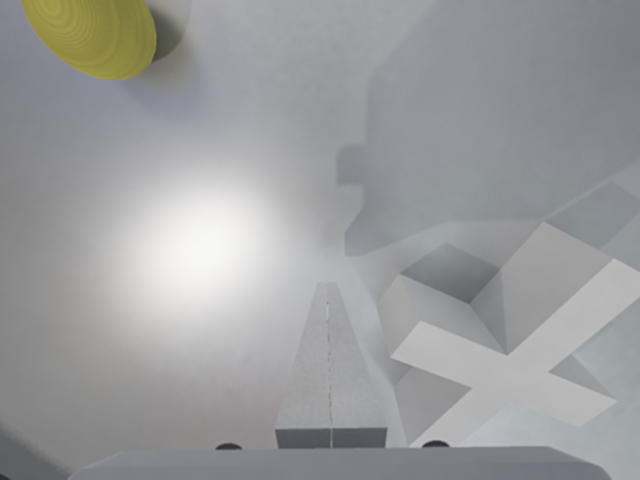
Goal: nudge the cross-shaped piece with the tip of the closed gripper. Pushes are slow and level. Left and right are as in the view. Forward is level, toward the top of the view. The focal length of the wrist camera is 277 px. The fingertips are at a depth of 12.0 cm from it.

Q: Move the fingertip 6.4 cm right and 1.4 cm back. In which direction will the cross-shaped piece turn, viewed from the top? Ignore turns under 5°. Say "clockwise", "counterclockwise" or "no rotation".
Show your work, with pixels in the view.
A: The push goes from (327, 293) to (467, 318).
In the view, it goes mostly right.
The center of mass is at (488, 350). Projected to the push's height, it's at (494, 358).
The push's line passes above the center of mass.
Pushing right, above the center of mass, turns it clockwise.
Answer: clockwise

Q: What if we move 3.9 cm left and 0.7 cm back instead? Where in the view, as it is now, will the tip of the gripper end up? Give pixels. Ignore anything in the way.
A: (238, 306)

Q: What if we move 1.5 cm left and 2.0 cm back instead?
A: (294, 328)
